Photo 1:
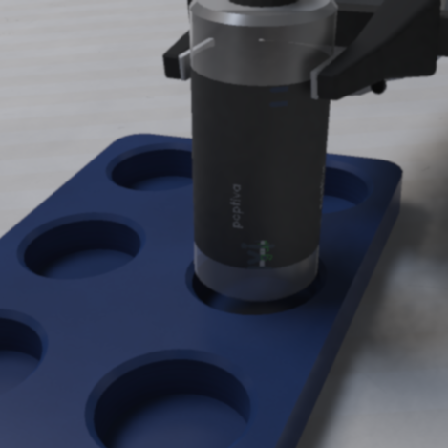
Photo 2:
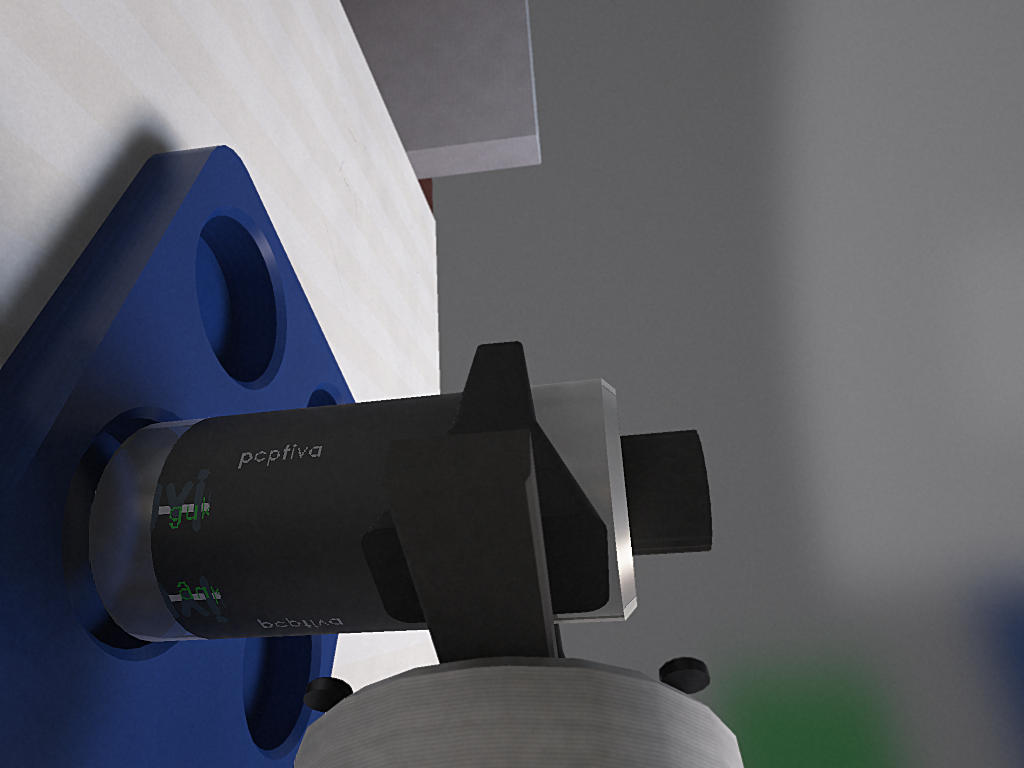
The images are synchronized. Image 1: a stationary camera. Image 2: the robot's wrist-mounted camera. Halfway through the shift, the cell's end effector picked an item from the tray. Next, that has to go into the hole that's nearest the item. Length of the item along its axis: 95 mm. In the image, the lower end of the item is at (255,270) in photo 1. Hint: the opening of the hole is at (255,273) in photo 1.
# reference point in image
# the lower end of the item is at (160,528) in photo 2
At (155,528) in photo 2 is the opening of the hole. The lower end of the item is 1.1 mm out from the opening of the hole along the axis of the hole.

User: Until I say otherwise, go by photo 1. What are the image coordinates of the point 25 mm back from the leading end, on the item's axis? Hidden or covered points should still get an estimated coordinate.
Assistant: (257,199)
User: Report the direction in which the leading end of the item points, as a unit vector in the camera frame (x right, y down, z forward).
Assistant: [0.02, 0.84, 0.54]
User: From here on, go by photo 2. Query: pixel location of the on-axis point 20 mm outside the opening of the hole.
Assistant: (260,520)
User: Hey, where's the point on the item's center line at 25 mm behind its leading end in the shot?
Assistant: (289,519)
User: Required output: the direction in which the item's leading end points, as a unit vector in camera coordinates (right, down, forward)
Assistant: [-0.98, 0.10, 0.15]
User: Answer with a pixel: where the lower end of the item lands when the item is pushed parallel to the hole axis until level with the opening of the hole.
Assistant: (155,529)
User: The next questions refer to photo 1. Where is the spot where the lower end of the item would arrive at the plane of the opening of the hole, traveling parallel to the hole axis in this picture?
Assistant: (255,273)
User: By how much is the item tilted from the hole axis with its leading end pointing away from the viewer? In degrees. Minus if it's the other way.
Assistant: -1
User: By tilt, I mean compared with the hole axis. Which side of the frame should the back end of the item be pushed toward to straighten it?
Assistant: Left
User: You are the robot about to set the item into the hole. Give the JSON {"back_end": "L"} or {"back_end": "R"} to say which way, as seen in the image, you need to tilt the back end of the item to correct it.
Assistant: {"back_end": "L"}
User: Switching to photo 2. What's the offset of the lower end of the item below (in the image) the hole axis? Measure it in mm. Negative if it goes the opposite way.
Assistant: 0.1
